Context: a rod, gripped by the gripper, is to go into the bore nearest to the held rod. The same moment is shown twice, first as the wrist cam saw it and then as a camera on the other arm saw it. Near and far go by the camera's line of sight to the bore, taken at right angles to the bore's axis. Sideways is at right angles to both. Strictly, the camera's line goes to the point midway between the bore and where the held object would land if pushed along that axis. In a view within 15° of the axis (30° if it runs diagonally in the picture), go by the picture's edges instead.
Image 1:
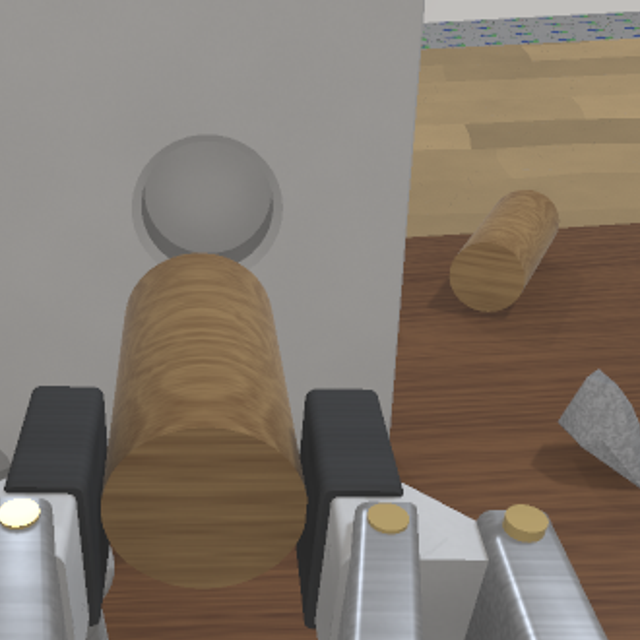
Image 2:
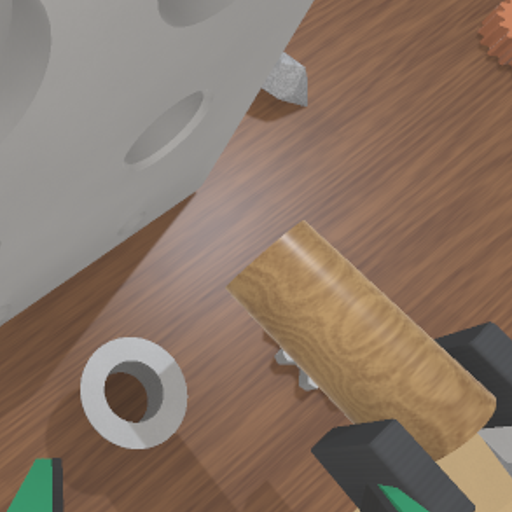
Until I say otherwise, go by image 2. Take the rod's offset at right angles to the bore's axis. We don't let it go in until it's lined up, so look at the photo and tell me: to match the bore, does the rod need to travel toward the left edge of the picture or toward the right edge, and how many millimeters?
Toward the right edge, 3.4 mm

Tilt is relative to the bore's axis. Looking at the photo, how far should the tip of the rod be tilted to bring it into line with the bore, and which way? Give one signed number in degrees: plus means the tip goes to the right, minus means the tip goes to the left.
3°

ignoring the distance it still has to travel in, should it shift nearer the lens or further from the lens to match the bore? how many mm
nearer the lens, 3.5 mm

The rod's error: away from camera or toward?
Away from the camera.

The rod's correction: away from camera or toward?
Toward the camera.
